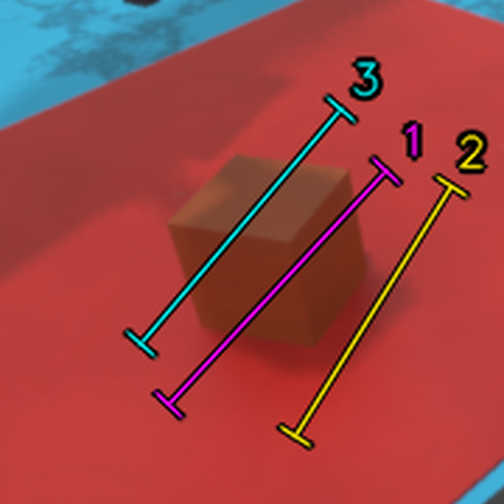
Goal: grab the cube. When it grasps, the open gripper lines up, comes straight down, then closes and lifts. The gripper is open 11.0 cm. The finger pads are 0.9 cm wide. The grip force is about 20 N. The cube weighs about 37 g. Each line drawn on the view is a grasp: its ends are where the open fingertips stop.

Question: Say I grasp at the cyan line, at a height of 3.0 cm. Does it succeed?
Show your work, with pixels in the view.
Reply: Open fingertips: [140, 343] and [340, 109]
Way in: clear.
The fingers overlap it by 0.4 cm from their tips.
Width at the pads: 3.4 cm
Once gripped, the pads press on it head-on.
Weight: about 37 g
Center of mass: [274, 249], 0.2 cm horizontally from the middle of where it's gripped
The pads can hold that.
Answer: Yes
